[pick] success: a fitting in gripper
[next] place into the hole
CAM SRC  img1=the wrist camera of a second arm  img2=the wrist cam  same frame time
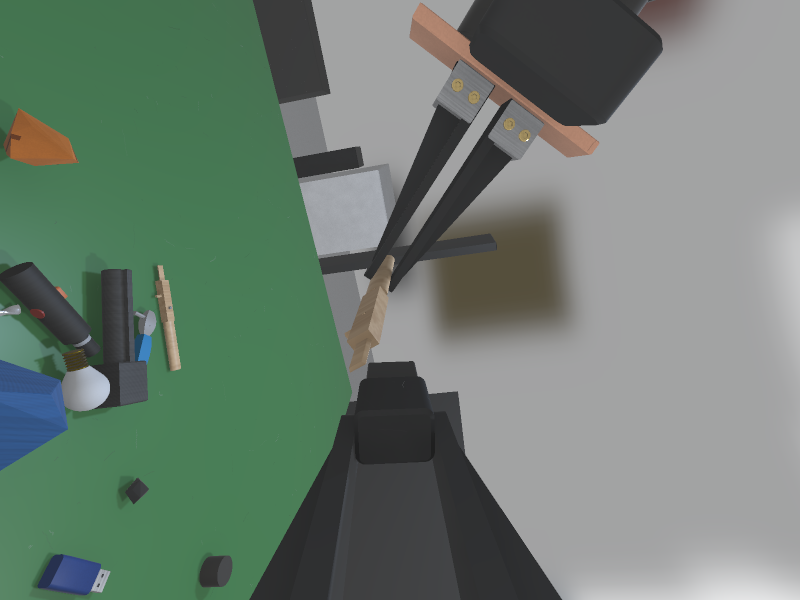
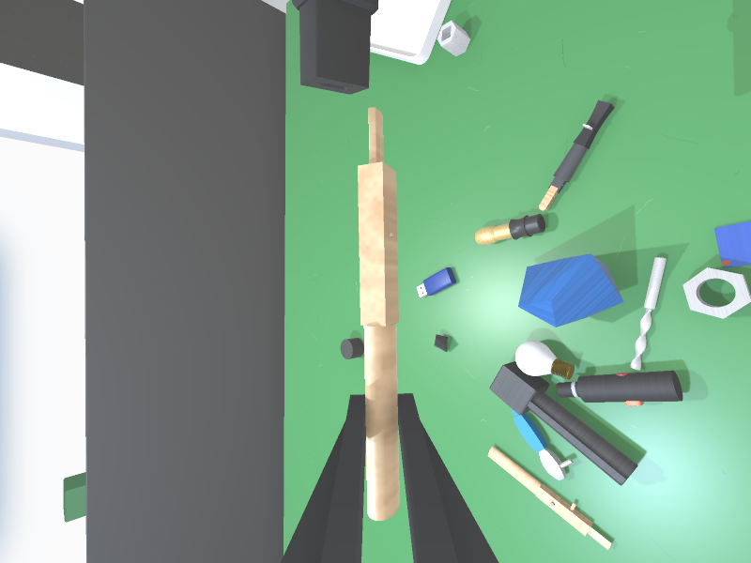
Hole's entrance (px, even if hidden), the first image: [391, 376]
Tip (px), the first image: [356, 366]
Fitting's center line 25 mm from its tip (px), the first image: [367, 327]
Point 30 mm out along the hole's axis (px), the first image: [390, 346]
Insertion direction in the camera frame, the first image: [0.04, 0.17, -0.98]
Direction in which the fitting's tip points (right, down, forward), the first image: [-0.05, 0.41, -0.91]
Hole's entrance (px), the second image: [334, 86]
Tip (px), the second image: [376, 111]
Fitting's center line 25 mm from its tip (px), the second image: [378, 213]
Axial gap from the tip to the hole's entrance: 4.3 mm
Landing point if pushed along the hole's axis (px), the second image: [377, 92]
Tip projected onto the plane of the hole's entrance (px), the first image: [355, 371]
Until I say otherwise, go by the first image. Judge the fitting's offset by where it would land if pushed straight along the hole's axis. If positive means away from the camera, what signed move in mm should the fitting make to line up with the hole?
+0.8 mm
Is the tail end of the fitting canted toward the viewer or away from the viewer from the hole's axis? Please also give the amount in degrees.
Toward, 15 degrees
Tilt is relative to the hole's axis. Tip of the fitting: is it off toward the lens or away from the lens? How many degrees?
Away from the lens, 15°
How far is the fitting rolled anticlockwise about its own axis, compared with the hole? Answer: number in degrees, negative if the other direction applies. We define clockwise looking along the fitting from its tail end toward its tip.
-32
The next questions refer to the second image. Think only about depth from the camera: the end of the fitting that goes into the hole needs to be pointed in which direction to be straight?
Toward the camera
